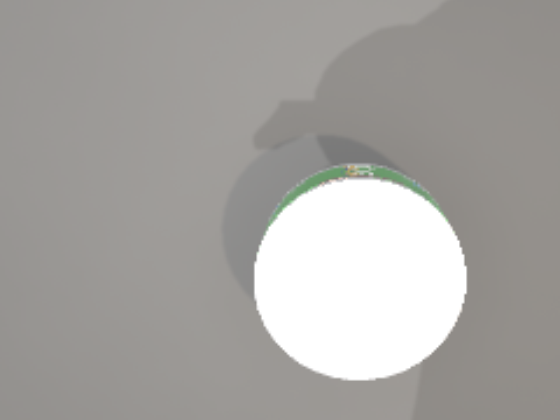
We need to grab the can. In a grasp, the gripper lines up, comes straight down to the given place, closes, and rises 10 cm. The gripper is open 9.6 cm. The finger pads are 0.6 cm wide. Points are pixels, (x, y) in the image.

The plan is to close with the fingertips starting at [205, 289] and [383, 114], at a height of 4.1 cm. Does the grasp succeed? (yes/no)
no
